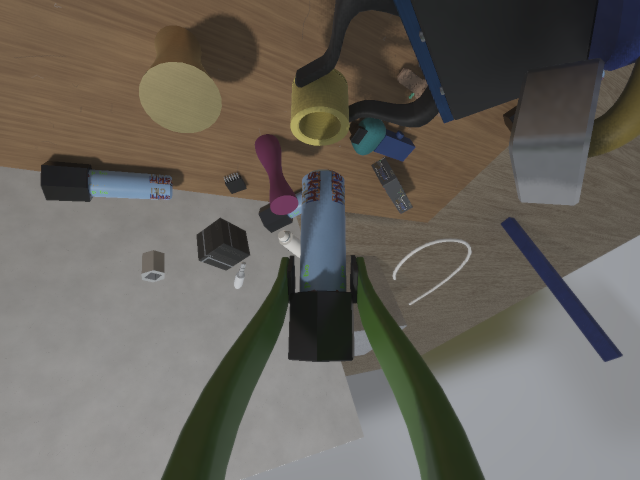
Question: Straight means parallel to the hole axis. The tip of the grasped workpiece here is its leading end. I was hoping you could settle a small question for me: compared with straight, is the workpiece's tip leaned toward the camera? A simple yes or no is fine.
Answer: Yes
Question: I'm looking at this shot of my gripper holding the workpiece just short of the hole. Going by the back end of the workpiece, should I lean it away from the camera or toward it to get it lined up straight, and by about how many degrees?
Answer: Toward the camera, 3°
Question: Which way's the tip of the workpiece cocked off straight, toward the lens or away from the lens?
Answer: Toward
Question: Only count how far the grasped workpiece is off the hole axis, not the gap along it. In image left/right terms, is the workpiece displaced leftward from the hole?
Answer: No
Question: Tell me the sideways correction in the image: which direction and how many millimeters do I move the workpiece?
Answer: Left, 1.8 mm
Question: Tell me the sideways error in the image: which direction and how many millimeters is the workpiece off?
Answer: Right, 1.8 mm
